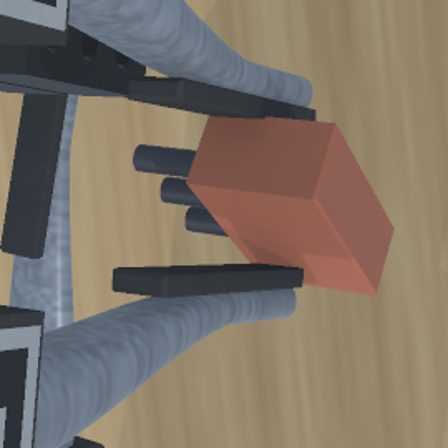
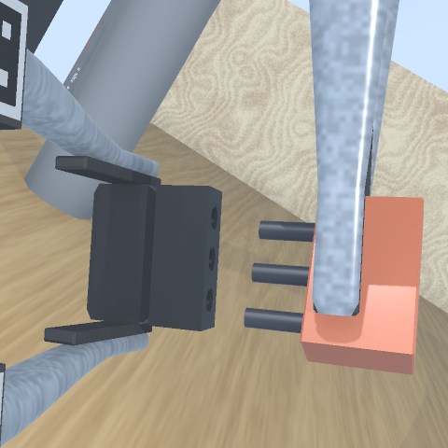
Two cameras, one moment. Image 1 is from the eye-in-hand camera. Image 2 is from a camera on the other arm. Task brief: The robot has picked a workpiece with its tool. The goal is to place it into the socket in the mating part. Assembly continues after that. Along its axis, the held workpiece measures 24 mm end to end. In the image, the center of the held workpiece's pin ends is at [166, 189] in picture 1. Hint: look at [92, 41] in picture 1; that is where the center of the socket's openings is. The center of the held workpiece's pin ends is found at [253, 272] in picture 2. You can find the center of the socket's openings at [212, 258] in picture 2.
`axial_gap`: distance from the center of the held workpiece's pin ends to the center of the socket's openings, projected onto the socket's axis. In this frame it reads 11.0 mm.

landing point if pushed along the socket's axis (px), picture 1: [88, 183]
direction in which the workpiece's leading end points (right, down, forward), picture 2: [-0.88, -0.05, 0.47]
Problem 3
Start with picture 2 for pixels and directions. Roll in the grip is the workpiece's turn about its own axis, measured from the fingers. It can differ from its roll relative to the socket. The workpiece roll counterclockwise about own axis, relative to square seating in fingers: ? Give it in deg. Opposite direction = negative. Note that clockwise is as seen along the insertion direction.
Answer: -25
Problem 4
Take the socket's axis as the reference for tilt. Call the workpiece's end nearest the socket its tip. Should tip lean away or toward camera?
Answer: toward
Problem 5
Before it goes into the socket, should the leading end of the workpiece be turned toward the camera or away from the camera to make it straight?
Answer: toward
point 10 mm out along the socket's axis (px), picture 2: [264, 262]
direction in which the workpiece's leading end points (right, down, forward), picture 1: [-0.86, -0.11, 0.50]
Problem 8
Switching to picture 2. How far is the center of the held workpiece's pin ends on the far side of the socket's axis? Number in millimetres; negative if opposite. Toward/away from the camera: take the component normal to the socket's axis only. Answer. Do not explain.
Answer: -17.4
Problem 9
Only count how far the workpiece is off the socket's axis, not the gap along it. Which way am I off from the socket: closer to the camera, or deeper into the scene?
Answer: Closer to the camera.
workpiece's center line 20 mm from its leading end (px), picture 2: [386, 282]
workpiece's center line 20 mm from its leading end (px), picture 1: [321, 209]
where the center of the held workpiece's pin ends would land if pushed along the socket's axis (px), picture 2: [188, 267]
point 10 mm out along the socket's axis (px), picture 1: [163, 42]
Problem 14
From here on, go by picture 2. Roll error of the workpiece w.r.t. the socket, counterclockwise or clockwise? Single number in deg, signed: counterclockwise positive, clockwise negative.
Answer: -25
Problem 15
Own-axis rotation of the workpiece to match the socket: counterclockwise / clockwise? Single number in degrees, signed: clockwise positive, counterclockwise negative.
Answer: -25
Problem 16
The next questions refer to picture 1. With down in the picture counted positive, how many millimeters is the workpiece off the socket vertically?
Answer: 17.5 mm
